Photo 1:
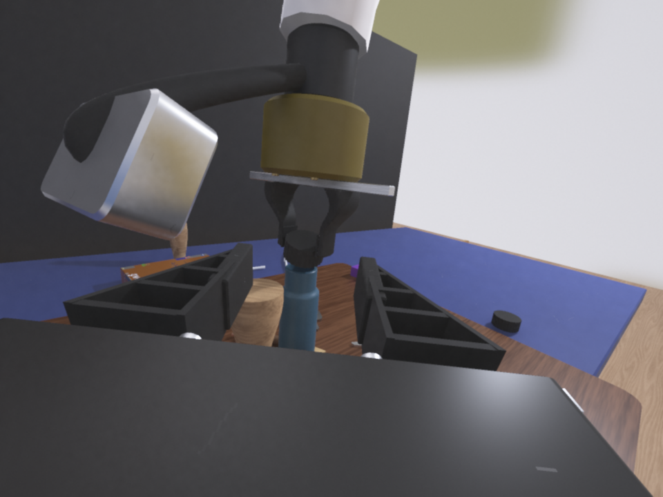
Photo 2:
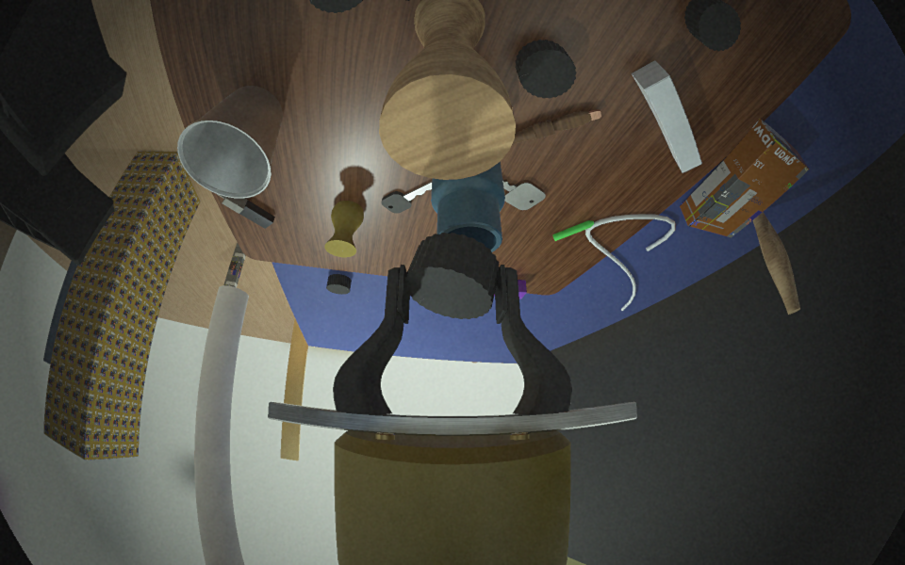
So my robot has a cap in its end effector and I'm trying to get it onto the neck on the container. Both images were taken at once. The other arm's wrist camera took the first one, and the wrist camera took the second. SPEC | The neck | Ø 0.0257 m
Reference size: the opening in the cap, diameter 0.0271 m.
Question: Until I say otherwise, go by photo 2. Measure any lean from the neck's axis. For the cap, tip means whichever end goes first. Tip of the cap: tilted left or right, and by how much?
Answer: Right by 14°
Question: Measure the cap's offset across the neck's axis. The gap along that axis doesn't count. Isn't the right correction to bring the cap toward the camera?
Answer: No
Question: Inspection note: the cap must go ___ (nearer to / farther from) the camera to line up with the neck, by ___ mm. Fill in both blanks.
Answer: Farther from, 5 mm
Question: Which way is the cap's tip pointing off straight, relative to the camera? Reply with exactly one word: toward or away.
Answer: away
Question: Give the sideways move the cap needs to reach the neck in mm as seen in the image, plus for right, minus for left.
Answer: +5 mm
